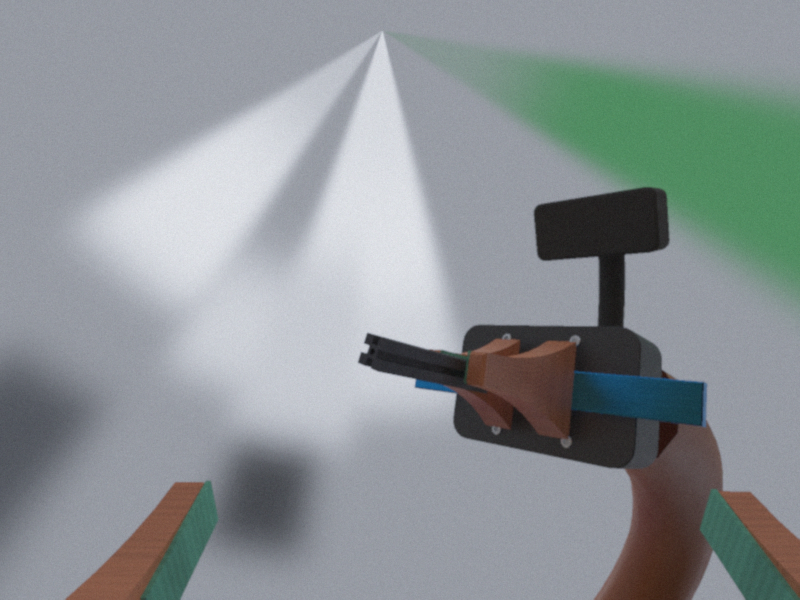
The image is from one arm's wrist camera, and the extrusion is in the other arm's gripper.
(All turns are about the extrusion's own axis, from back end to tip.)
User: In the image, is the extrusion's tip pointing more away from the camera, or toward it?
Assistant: Toward

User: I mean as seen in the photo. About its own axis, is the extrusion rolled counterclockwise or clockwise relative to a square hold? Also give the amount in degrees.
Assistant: Clockwise, 12 degrees
